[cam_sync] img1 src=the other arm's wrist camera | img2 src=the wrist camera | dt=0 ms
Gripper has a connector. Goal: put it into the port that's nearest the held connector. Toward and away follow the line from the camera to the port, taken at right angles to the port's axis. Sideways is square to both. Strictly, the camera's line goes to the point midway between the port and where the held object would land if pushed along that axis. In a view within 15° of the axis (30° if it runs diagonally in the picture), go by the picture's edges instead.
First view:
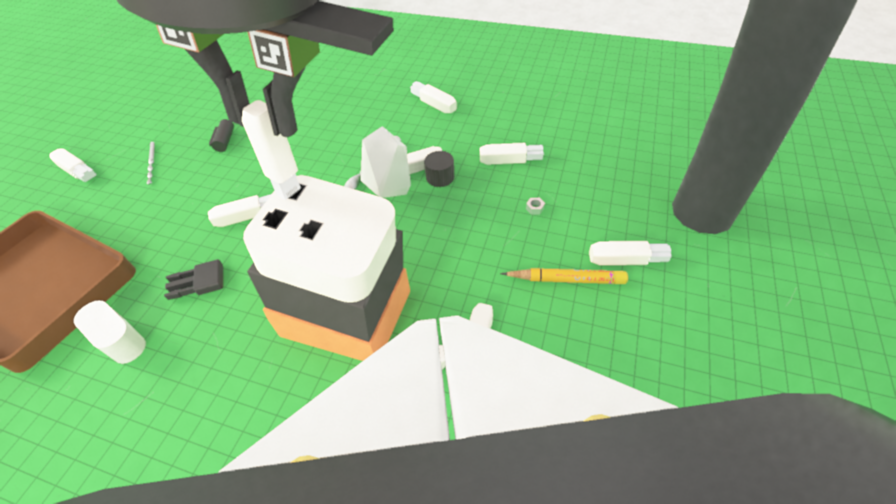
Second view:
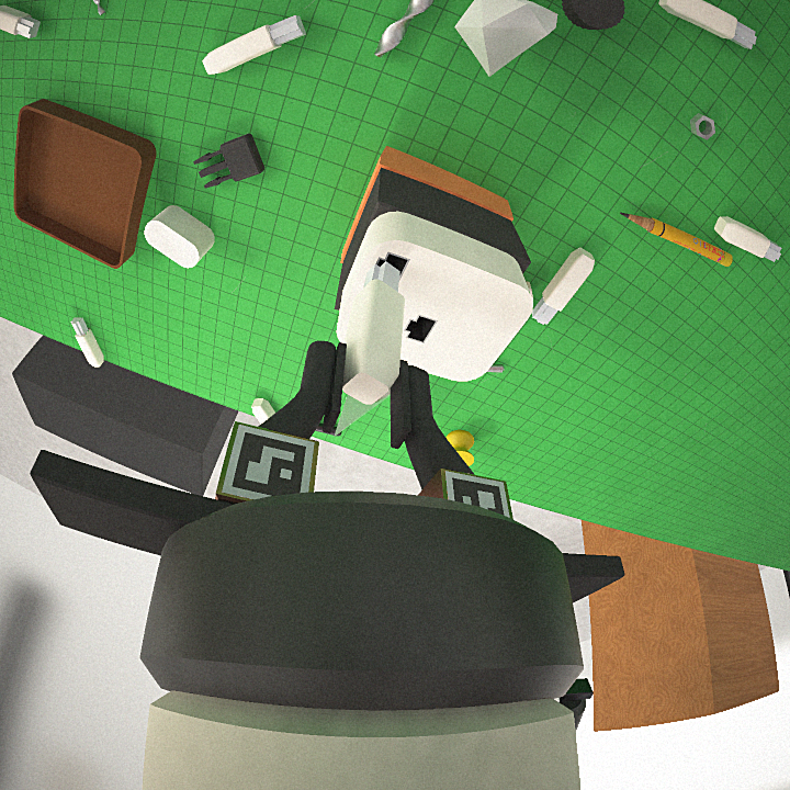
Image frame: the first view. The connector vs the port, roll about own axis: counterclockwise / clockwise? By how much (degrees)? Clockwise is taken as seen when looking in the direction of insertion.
Clockwise, 18°

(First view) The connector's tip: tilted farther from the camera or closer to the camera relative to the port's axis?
Closer

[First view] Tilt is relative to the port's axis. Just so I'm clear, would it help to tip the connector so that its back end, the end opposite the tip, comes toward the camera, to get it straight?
Yes

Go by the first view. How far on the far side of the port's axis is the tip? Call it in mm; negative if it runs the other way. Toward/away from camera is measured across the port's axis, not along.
-0.7
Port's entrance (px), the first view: (295, 191)
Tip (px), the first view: (288, 191)
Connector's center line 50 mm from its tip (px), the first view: (260, 118)
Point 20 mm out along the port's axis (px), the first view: (288, 165)
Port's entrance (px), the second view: (392, 270)
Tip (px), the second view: (383, 276)
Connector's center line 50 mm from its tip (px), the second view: (367, 373)
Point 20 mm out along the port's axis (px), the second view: (391, 302)
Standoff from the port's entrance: 1.4 mm
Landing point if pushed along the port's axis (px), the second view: (383, 274)
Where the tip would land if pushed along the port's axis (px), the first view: (289, 193)
